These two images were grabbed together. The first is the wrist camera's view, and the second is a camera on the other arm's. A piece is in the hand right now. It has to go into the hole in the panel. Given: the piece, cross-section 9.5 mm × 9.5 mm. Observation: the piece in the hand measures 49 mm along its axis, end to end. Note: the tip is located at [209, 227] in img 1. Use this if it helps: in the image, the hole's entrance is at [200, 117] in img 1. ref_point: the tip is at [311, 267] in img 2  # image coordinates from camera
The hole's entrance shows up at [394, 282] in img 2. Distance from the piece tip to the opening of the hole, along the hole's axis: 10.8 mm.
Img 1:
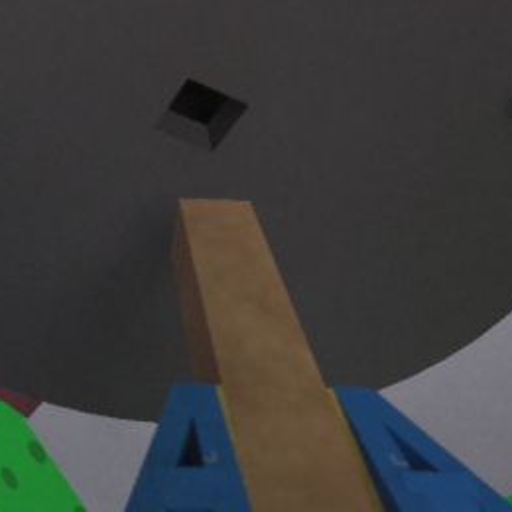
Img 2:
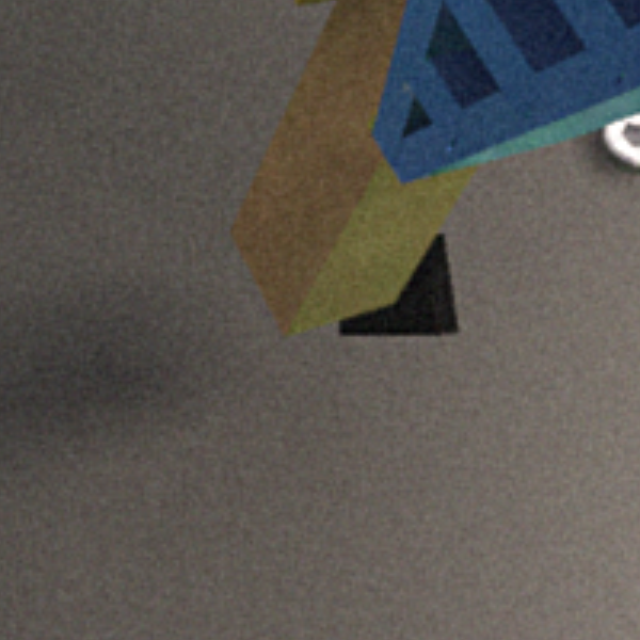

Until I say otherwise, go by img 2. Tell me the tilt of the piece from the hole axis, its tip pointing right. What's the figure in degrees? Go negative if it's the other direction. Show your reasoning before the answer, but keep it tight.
Tip at [311, 267]
10 mm back along its center line: [353, 190]
If it were straight, that would be at [334, 189]
The difference has a component of 18.1 px right
At about 14.26 px/mm, that's 18.1 / 14.26 = 1.3 mm
Its back end leans asin(1.3 / 10) = 7° that way, so its tip points left
So: -7
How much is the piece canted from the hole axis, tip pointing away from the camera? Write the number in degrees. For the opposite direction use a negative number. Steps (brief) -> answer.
Tip at [311, 267]
10 mm back along its center line: [353, 190]
If it were straight, that would be at [334, 189]
The difference has a component of 6.4 px farther from the camera
At about 11.48 px/mm, that's 6.4 / 11.48 = 0.6 mm
Its back end leans asin(0.6 / 10) = 3° that way, so its tip points closer to the camera
So: -3
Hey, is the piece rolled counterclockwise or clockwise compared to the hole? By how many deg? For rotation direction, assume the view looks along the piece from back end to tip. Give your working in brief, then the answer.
Across its tip, its midline runs from [284, 216] to [340, 319]
Matched to the hole, that would run from [307, 214] to [316, 322]
So it's rolled about 23° counterclockwise
So: counterclockwise, 23°
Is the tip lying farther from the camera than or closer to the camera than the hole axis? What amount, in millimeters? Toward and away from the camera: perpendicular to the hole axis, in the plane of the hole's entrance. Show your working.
Img 2: tip at [311, 267], hole at [394, 282]
Img 1: tip at [209, 227], hole at [200, 117]
Let g be the gap along the axis, d the offset away from img 2's camera, and s the offset to the right in img 2
s ≈ -6.5 mm
In img 2 it looks -1.0 mm out along the axis: 0.56 g + 0.83 d + 0.04 s = -1.0
In img 1 it looks 14.9 mm out along the axis: 0.62 g - 0.68 d - 0.38 s = 14.9
Solving: g = 11.0 mm, d = -8.3 mm
So: closer, 8.3 mm
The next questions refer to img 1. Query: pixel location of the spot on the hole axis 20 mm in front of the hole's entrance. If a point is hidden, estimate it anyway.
[221, 227]
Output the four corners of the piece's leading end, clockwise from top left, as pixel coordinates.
[178, 198], [249, 200], [238, 256], [170, 253]
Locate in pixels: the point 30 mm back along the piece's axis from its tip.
[278, 466]
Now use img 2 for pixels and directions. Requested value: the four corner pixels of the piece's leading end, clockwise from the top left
[229, 231], [337, 202], [393, 302], [284, 337]
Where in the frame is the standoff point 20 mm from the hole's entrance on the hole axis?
[447, 138]
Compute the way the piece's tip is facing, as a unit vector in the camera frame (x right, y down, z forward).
[-0.38, 0.65, 0.66]
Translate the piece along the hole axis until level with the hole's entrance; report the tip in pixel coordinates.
[290, 340]
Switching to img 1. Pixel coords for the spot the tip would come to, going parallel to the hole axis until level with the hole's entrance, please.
[200, 172]
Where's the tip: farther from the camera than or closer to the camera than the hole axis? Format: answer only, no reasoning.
farther
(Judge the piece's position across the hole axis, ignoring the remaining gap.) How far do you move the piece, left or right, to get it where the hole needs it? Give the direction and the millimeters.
1.5 mm right
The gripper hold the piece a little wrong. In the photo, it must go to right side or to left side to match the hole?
Right side
